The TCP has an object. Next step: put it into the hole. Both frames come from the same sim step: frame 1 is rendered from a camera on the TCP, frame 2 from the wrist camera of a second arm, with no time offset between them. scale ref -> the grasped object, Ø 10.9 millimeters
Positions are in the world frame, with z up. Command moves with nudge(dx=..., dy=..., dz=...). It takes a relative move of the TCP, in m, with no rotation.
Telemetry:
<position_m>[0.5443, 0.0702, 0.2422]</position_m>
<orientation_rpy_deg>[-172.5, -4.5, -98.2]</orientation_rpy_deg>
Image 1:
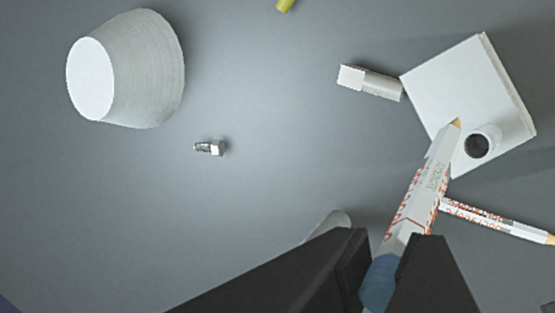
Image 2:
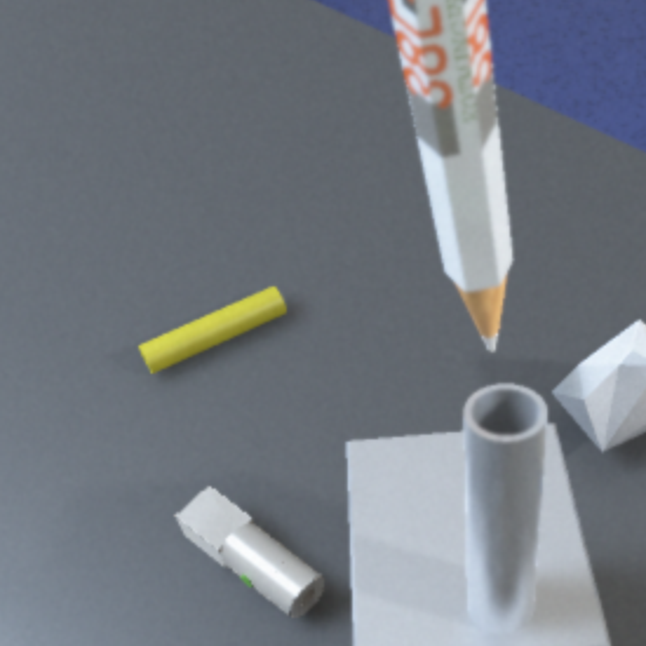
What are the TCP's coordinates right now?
[0.5443, 0.0702, 0.2422]
